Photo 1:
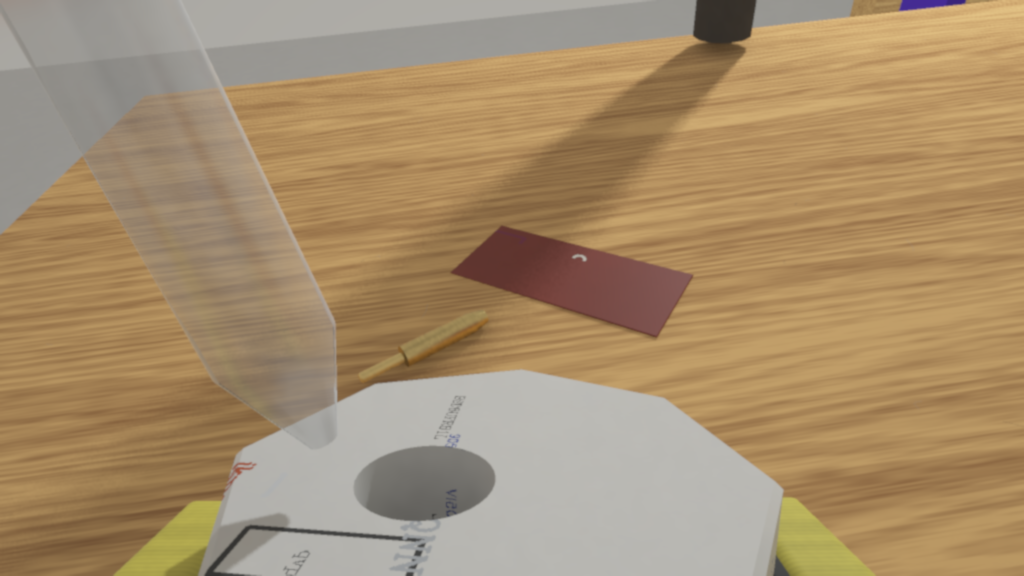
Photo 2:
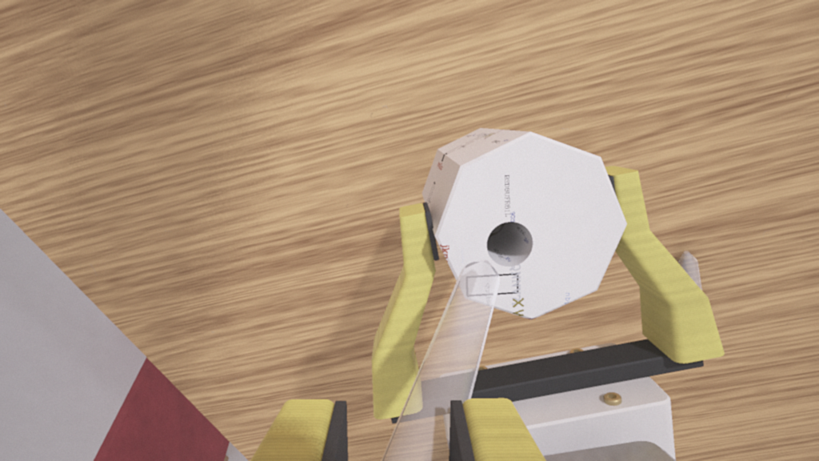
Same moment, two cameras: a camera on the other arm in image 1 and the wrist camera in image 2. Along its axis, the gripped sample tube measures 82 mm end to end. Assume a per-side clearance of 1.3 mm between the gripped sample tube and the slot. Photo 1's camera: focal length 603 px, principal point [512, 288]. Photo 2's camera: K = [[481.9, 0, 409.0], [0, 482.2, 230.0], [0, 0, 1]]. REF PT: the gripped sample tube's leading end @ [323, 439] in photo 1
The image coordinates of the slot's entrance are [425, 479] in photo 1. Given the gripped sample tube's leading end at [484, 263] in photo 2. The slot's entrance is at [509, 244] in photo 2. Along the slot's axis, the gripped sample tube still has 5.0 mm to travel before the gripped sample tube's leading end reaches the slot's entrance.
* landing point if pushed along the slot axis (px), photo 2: [481, 258]
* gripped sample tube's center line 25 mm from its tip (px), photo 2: [467, 316]
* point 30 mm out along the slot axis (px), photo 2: [542, 281]
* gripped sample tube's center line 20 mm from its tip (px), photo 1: [202, 210]
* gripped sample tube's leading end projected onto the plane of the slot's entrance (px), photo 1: [327, 494]

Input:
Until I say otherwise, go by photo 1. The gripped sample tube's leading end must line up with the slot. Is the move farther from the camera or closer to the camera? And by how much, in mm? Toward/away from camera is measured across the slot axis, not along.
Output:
0.6 mm farther
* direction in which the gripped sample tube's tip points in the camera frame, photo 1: [0.32, 0.89, 0.33]

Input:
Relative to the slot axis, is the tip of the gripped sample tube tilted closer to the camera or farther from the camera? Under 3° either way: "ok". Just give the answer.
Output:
ok
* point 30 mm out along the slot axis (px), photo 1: [415, 122]

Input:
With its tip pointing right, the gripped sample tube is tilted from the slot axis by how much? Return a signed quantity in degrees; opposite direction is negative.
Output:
20

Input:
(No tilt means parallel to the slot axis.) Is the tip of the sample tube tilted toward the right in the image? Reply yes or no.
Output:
yes

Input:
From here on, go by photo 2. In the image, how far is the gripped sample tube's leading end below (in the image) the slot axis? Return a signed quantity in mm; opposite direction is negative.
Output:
3.8

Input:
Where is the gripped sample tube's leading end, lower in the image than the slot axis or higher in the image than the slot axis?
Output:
lower
